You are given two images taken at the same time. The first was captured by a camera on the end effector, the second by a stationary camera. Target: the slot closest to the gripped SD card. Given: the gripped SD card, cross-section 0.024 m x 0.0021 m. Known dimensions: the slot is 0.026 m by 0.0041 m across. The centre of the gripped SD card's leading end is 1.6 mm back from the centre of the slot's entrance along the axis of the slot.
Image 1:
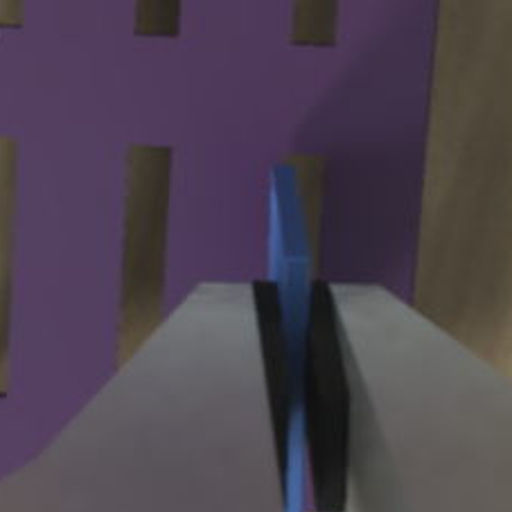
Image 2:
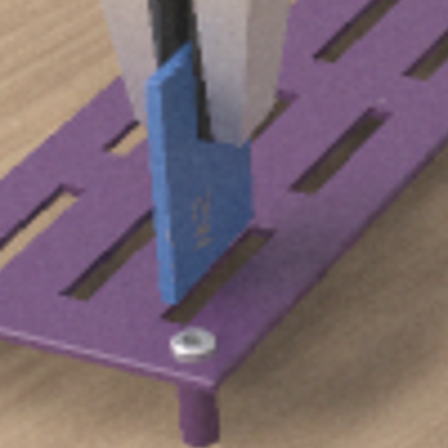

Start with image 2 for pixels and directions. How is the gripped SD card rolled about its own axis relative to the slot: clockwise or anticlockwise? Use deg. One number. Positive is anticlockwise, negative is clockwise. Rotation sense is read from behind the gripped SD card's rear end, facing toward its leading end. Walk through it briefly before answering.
Across its leading end, its midline runs from (201, 258) to (216, 261)
Matched to the slot, that would run from (201, 258) to (215, 261)
So it's rolled about 2° anticlockwise
Final answer: +2

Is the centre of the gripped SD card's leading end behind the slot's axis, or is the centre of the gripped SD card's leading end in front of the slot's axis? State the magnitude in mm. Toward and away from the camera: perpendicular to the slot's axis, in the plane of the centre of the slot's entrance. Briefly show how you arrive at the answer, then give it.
Image 2: leading end at (208, 260), slot at (218, 274)
Image 1: leading end at (279, 286), slot at (295, 286)
Let g be the gap along the axis, d the offset away from image 2's camera, and s the offset to the right in image 2
s ≈ -1.2 mm
In image 2 it looks 1.9 mm out along the axis: 0.86 g + 0.51 d = 1.9
In image 1 it looks -0.2 mm out along the axis: 0.29 g - 0.91 d - 0.29 s = -0.2
Solving: g = 1.6 mm, d = 1.1 mm
Final answer: 1.1 mm behind
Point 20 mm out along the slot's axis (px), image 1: (304, 352)
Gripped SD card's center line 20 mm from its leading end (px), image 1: (287, 353)
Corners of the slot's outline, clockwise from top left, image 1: (283, 153), (326, 156), (307, 415), (264, 412)
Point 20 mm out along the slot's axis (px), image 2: (210, 139)
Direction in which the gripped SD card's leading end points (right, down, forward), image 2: [0.10, 0.90, 0.41]
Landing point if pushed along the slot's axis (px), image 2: (209, 270)
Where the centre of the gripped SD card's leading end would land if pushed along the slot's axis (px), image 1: (279, 282)
